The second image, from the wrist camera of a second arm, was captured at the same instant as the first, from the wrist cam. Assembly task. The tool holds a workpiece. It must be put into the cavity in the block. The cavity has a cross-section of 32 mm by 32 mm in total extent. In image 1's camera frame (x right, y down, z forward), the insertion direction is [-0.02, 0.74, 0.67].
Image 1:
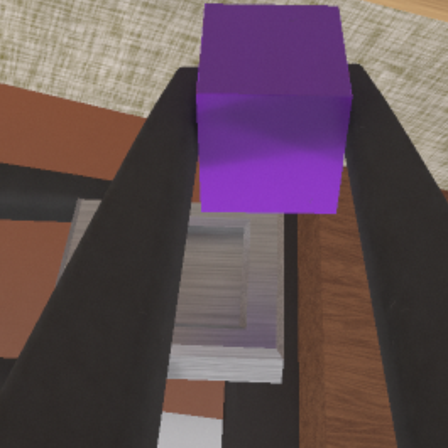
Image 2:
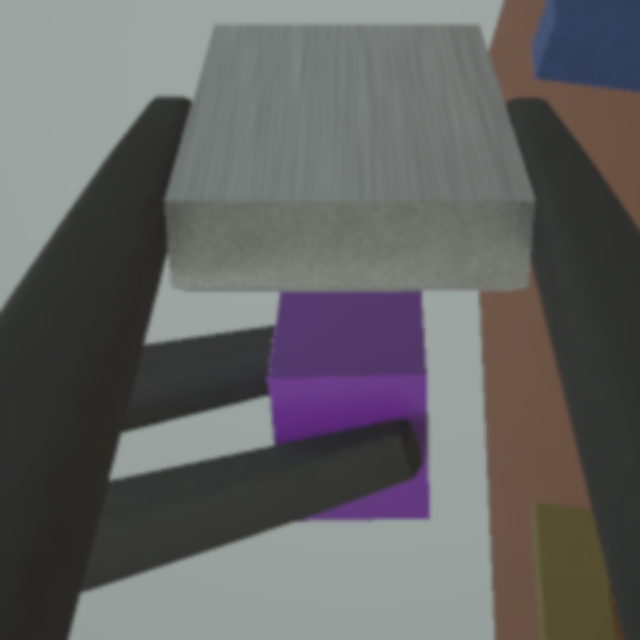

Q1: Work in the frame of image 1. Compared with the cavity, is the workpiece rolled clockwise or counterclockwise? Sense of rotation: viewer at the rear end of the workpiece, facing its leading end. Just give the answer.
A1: Counterclockwise
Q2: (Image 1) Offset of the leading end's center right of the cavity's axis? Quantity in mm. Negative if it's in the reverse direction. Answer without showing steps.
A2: 22
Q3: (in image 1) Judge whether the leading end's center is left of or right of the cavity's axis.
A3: Right
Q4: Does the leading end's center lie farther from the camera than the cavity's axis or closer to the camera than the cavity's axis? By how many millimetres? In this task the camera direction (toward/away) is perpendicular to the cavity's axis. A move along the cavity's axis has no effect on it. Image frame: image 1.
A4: 1 mm closer
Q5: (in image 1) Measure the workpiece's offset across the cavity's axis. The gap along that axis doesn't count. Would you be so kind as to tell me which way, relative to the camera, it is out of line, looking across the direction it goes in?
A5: Toward the camera
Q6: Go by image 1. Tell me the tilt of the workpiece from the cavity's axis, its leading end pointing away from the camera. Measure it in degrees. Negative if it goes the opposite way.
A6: -3
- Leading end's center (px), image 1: (267, 162)
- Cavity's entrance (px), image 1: (186, 268)
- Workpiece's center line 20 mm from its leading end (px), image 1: (270, 103)
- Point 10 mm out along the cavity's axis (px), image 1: (185, 248)
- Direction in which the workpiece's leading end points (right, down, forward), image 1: [-0.02, 0.77, 0.63]
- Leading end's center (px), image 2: (349, 328)
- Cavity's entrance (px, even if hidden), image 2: (349, 171)
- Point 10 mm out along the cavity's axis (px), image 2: (349, 222)
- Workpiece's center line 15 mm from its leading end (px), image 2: (352, 386)
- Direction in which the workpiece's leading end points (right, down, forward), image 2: [-0.04, -0.92, -0.40]
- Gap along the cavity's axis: 49 mm
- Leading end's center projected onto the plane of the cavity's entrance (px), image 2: (350, 115)
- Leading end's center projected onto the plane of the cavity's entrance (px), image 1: (262, 270)
